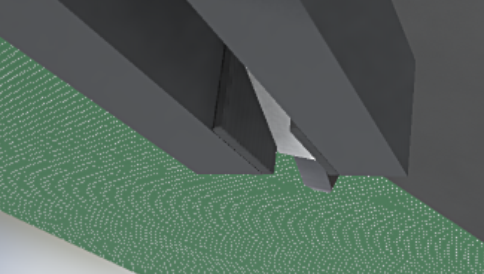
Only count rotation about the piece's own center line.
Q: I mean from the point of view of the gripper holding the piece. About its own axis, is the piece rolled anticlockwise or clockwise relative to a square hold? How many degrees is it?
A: Clockwise, 12 degrees

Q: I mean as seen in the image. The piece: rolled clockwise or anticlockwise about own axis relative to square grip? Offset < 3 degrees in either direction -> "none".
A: Clockwise
